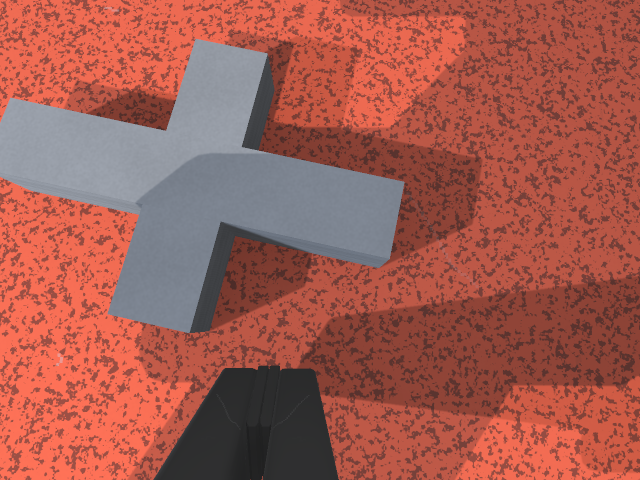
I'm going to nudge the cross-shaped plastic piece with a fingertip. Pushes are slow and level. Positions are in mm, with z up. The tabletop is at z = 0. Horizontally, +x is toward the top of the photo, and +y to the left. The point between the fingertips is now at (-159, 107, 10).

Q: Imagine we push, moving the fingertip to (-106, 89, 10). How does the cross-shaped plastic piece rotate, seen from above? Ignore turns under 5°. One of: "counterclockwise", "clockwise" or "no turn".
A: counterclockwise

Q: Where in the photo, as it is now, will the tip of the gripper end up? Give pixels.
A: (352, 156)

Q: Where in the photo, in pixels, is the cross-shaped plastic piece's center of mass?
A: (202, 186)

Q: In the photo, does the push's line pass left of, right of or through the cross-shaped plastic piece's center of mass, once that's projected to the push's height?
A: Right of it
